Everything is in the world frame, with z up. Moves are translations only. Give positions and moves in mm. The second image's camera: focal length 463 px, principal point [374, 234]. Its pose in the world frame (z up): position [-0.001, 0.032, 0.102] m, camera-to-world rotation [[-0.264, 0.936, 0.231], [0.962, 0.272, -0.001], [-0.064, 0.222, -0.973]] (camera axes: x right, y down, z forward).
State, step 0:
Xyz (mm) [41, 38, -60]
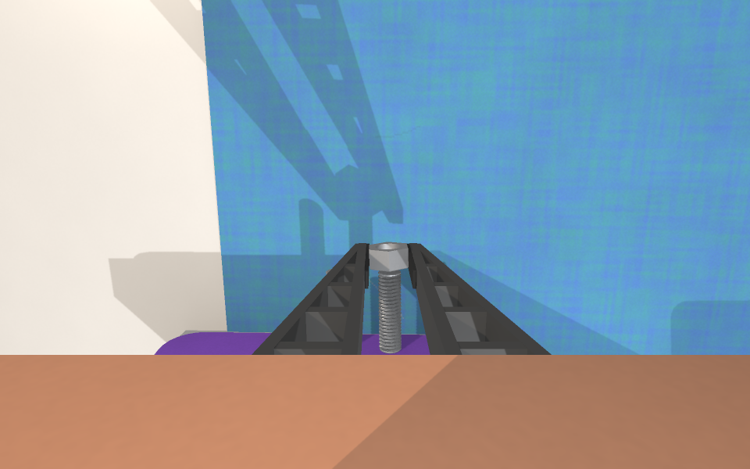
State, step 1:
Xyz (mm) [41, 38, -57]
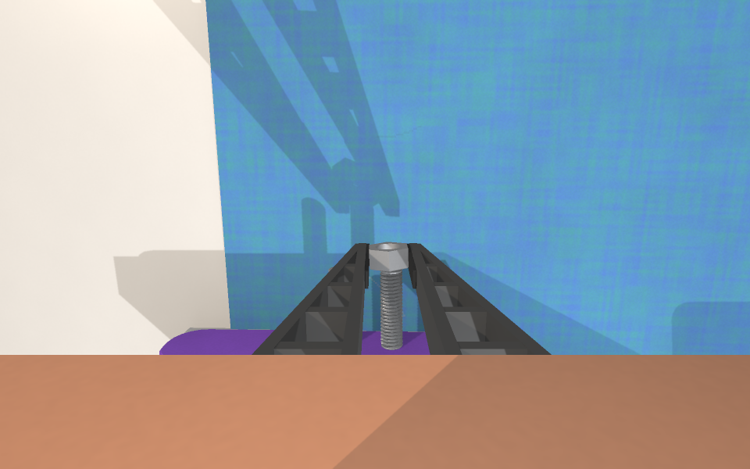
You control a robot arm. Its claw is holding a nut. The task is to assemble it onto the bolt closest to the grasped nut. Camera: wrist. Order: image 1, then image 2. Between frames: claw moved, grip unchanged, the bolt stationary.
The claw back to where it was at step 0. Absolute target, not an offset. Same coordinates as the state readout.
[41, 38, -60]
